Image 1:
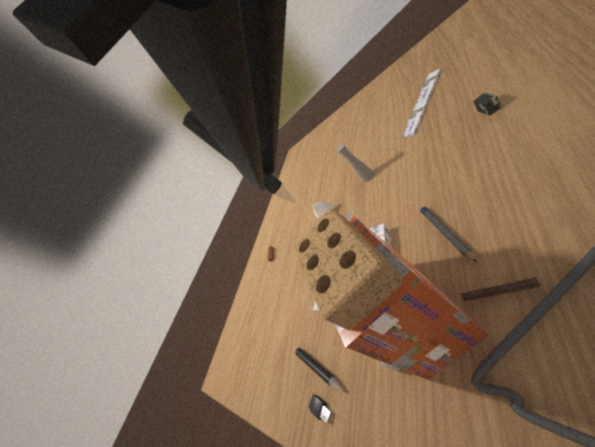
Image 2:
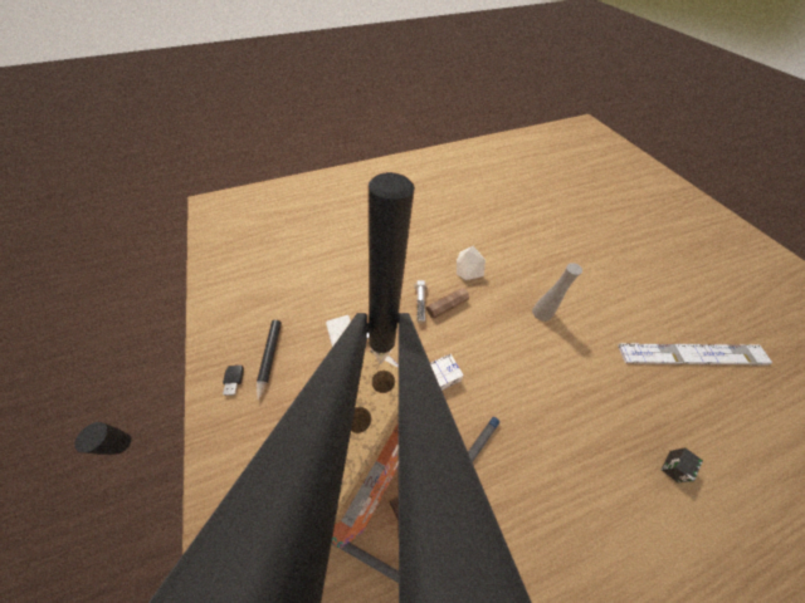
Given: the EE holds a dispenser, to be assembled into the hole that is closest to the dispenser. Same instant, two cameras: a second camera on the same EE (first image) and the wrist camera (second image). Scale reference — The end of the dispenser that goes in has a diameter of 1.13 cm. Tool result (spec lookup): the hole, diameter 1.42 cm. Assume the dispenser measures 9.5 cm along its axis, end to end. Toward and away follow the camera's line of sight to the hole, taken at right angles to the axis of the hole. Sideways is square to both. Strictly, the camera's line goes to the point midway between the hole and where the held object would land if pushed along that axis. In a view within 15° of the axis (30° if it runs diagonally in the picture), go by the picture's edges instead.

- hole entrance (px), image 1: (323, 225)
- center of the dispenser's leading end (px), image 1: (294, 202)
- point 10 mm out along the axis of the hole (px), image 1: (315, 219)
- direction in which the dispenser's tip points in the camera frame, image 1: [0.75, 0.56, 0.36]
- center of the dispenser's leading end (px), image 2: (380, 362)
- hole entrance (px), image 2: (383, 381)
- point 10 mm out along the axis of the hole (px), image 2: (382, 375)
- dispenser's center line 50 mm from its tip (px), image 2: (384, 296)
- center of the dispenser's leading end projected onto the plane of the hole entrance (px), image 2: (383, 386)
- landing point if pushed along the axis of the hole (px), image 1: (325, 225)
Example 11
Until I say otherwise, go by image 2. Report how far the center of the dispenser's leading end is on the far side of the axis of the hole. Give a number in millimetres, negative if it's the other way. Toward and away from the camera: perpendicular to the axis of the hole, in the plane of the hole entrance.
-3
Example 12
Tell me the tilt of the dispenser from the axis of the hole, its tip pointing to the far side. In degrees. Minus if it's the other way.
-5
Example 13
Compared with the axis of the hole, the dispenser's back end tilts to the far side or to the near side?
far side
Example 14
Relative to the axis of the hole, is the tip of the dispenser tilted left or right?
left
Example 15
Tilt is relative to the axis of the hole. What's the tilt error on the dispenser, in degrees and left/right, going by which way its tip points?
5° left
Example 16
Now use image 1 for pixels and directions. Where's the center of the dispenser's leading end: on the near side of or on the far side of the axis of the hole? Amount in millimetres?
near side, 3 mm
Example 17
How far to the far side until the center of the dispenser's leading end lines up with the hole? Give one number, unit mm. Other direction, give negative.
3
